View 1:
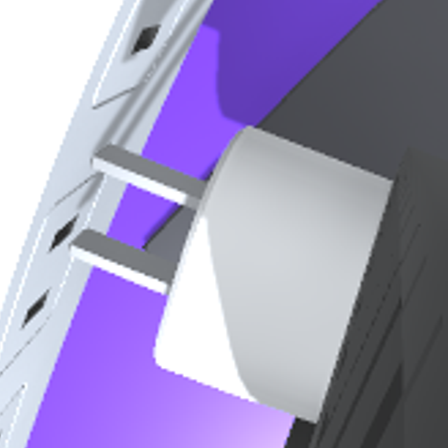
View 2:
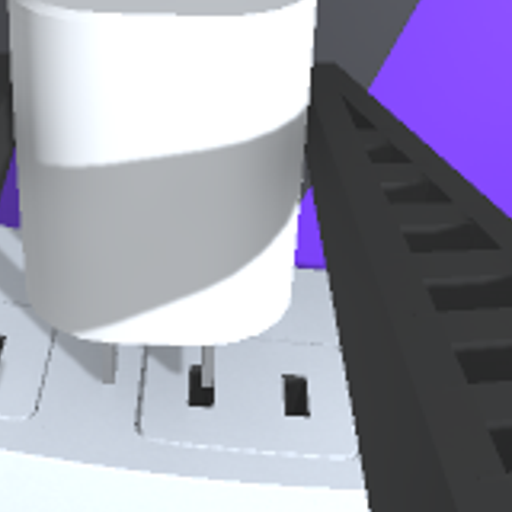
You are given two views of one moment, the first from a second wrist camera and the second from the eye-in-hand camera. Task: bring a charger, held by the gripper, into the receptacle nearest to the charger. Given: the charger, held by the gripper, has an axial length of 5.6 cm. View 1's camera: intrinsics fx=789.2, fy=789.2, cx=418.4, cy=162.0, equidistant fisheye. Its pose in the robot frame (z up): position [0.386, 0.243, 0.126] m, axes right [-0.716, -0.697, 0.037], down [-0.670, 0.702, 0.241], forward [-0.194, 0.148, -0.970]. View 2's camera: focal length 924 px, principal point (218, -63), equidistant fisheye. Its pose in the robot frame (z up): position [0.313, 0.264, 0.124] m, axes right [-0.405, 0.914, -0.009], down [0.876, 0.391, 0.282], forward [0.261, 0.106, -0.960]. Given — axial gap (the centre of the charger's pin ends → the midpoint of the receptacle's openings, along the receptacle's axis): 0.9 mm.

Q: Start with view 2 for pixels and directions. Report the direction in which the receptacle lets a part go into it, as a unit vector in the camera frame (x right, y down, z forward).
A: [-0.15, 0.95, 0.28]

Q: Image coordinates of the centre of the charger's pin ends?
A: (158, 371)

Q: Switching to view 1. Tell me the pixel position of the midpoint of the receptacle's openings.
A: (49, 271)

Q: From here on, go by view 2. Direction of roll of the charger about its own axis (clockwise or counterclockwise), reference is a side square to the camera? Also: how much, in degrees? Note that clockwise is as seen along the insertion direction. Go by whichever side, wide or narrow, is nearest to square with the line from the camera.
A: 1° clockwise

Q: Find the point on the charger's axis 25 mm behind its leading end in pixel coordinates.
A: (159, 218)

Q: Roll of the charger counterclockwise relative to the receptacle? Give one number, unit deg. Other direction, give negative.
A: 2

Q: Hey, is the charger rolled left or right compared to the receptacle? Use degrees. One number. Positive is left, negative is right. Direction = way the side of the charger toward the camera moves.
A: -2

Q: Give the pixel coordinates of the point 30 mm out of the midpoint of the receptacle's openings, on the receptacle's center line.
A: (291, 209)

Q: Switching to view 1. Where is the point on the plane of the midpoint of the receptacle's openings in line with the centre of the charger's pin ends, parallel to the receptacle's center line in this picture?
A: (80, 194)

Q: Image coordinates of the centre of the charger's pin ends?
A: (86, 197)

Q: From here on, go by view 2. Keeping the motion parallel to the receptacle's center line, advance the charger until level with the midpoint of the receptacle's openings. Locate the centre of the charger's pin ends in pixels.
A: (157, 376)

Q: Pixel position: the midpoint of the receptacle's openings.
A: (248, 390)

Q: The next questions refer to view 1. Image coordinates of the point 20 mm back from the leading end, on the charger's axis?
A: (226, 254)

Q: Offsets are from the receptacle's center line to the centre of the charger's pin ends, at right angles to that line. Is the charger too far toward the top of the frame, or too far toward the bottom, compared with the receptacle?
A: Too far toward the top

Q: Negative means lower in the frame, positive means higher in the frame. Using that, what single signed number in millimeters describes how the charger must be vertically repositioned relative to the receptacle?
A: -11.1 mm
